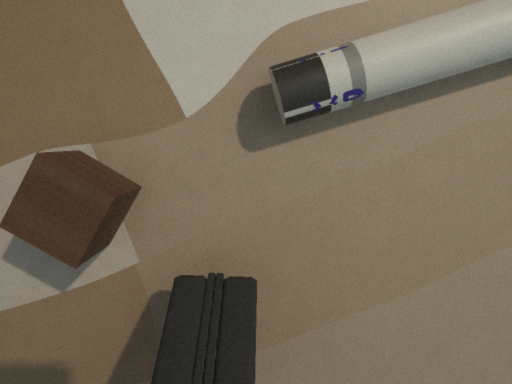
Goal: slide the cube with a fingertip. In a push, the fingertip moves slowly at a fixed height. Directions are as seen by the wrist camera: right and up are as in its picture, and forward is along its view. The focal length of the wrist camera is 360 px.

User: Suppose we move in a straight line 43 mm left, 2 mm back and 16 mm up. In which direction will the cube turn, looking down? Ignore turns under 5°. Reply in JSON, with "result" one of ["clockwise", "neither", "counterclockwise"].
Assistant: {"result": "clockwise"}

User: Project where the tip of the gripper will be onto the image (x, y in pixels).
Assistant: [58, 225]

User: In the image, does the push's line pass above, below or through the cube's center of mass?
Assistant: Below it

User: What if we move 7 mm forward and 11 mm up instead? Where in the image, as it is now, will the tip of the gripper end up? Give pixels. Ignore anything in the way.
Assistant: [219, 239]

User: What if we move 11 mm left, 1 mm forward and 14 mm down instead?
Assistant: [180, 330]
